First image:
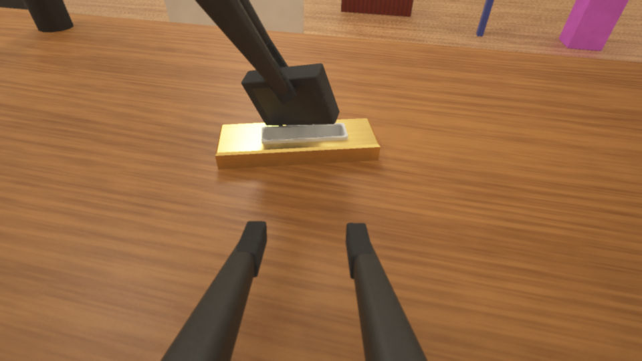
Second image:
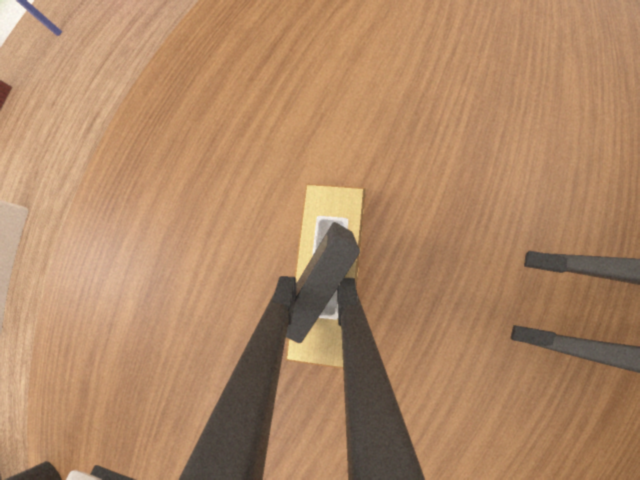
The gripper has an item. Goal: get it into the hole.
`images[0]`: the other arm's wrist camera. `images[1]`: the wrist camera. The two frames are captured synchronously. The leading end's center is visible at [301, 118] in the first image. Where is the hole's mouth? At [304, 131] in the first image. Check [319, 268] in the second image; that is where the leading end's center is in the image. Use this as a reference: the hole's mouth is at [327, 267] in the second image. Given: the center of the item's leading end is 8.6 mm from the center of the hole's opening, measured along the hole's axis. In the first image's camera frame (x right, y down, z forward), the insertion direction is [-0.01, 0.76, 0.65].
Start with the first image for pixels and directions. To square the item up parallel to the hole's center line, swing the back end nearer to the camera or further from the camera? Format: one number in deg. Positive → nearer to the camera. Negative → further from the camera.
-10.1

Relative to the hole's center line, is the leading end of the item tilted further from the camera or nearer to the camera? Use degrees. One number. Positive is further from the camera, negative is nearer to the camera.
10.1

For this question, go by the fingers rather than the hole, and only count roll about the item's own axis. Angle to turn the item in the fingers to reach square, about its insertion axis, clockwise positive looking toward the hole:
-29.3°

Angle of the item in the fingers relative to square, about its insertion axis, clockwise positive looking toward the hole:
+29.3°

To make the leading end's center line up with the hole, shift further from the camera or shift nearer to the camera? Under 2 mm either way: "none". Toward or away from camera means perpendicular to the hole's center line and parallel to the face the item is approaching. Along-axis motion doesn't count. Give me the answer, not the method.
Nearer

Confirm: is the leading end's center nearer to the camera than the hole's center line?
No

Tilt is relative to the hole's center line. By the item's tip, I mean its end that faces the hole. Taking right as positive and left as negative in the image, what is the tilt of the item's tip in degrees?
19.2°

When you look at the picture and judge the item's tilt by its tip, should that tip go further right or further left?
The tip should go further left.

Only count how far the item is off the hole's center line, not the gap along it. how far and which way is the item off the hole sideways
1.7 mm left

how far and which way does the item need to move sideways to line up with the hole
1.7 mm right

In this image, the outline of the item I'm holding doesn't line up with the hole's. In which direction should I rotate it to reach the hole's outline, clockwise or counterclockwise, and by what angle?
Counterclockwise, 25.4°.

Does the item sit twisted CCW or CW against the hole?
It sits twisted 25.4° CW.

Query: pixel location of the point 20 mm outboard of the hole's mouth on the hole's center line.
[303, 107]

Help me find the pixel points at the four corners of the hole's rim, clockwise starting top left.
[264, 127], [341, 124], [345, 135], [263, 139]

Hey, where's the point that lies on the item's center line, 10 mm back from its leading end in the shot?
[296, 108]

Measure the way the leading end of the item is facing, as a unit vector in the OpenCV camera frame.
[0.31, 0.60, 0.74]

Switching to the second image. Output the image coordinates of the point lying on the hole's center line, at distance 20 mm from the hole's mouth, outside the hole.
[322, 264]

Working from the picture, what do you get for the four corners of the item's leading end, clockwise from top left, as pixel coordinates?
[333, 221], [353, 233], [305, 310], [287, 300]

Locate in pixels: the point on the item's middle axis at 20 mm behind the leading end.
[317, 279]

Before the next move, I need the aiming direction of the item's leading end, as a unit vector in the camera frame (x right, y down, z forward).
[0.00, -0.22, 0.98]

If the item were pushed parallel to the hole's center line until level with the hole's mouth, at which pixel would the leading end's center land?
[320, 268]

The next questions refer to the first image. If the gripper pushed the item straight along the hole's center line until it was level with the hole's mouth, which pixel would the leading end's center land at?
[301, 128]

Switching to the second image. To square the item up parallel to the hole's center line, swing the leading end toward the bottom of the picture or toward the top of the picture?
Down

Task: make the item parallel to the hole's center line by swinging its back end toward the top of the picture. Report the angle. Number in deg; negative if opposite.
20.7

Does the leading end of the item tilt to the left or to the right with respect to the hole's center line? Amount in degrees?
6.1 degrees left

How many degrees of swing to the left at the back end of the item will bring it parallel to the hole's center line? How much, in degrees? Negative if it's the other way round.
6.1

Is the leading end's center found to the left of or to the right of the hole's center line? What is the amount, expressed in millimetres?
3.8 mm left
